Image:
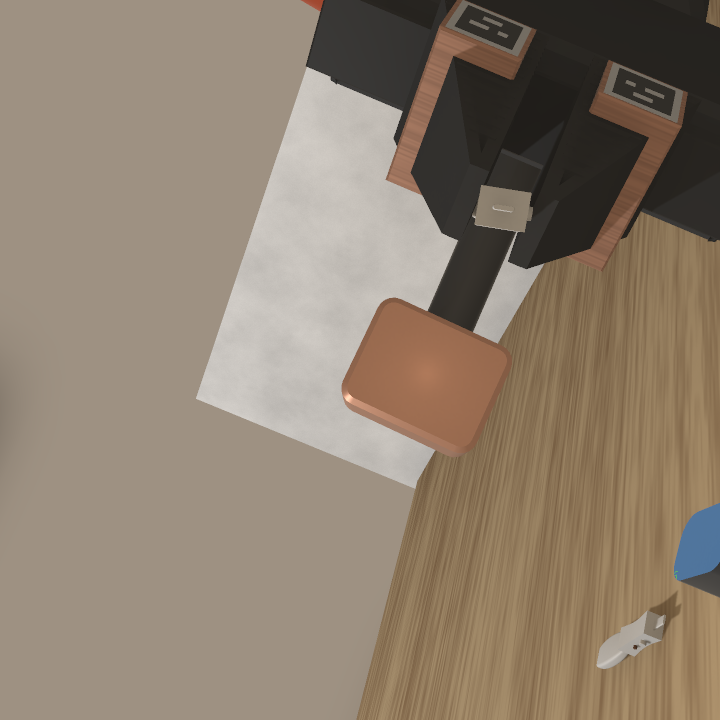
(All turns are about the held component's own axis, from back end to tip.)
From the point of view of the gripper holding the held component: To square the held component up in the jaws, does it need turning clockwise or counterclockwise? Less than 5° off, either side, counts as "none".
Counterclockwise

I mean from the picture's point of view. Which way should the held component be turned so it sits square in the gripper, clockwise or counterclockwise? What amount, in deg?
Clockwise, 14°
